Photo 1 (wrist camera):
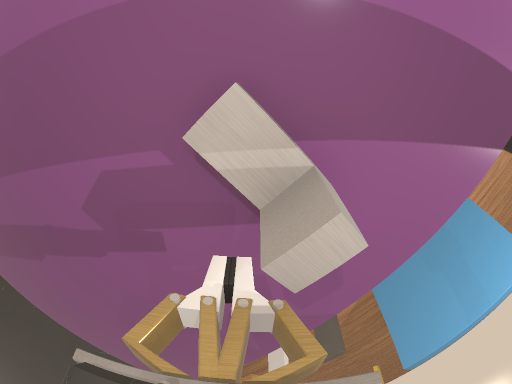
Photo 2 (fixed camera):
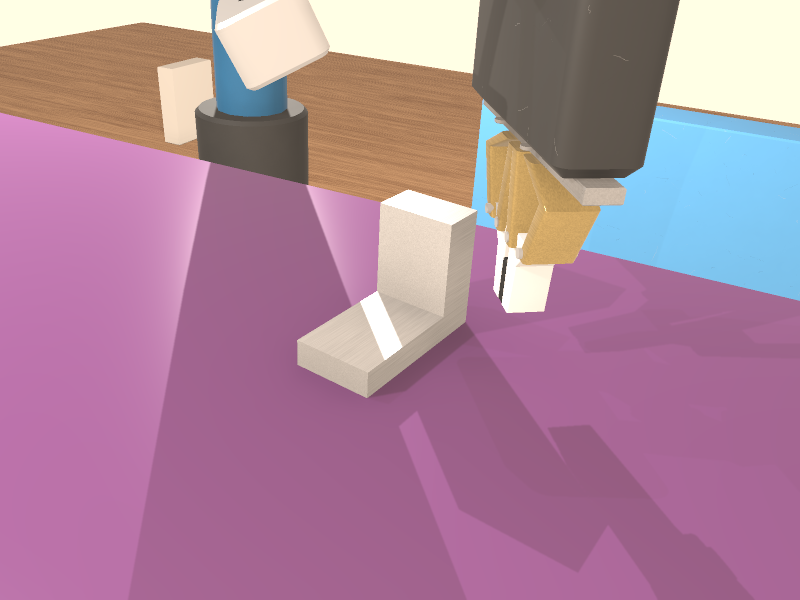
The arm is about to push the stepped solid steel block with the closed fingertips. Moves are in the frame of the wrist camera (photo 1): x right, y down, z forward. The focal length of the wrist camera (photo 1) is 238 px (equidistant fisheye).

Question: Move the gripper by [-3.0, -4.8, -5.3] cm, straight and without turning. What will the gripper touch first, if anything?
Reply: Nothing

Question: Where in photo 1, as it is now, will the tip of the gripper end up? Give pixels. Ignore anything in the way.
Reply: [131, 174]

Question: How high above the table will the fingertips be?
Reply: 5.5 cm
